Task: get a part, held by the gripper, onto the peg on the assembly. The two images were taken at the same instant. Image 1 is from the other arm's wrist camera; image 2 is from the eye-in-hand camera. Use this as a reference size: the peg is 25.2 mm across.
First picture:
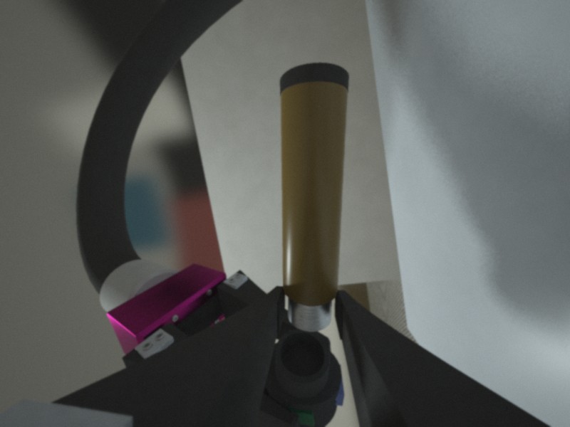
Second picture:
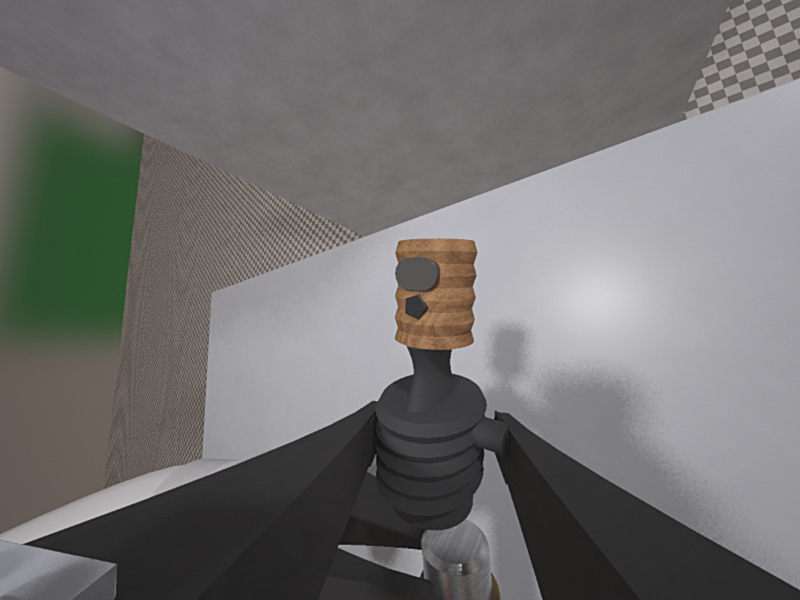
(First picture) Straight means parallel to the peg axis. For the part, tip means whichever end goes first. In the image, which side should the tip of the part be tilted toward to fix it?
Left

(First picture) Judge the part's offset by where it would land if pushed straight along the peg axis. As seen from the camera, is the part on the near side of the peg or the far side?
near

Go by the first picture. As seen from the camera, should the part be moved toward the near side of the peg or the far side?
far

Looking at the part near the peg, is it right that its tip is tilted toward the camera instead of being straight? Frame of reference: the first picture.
Yes

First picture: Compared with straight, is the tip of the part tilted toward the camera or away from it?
The tip is tilted 8° toward the camera.

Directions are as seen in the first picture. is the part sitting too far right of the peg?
no

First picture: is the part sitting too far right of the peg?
no

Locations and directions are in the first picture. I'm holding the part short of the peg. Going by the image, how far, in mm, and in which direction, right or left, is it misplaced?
3.9 mm, left
